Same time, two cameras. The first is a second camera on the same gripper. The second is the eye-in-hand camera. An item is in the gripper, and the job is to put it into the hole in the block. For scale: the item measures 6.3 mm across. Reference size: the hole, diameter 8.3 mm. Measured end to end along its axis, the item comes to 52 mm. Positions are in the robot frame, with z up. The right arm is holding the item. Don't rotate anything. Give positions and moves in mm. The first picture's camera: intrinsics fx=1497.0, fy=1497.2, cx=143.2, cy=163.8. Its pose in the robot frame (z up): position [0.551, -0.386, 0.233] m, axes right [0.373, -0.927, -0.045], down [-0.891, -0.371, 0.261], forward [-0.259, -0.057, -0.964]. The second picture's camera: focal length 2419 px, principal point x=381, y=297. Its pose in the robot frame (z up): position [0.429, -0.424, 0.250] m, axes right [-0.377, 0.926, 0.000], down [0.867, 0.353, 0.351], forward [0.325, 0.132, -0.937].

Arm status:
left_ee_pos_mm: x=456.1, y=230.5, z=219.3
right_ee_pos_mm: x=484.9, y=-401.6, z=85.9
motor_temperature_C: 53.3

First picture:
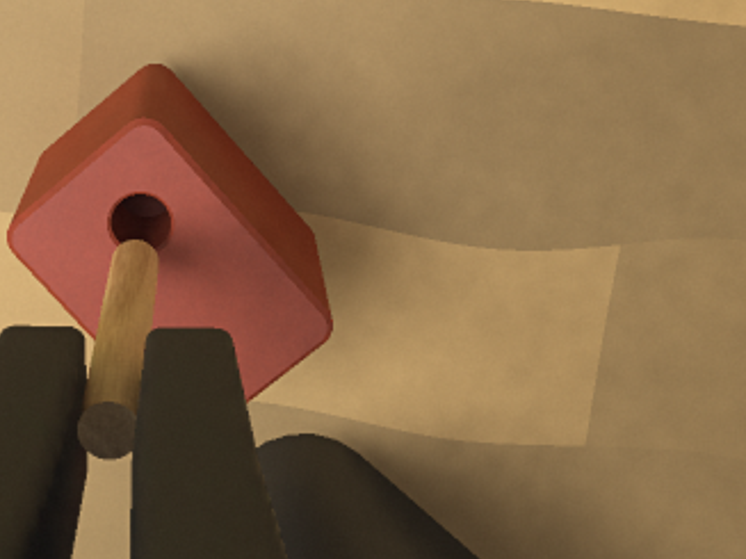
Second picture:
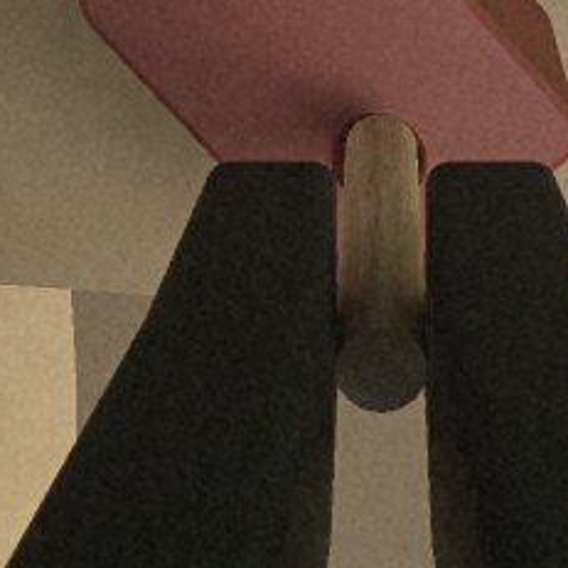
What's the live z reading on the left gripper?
219.3 mm

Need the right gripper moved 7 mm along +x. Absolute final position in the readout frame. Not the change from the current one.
x=491.9, y=-401.6, z=85.9
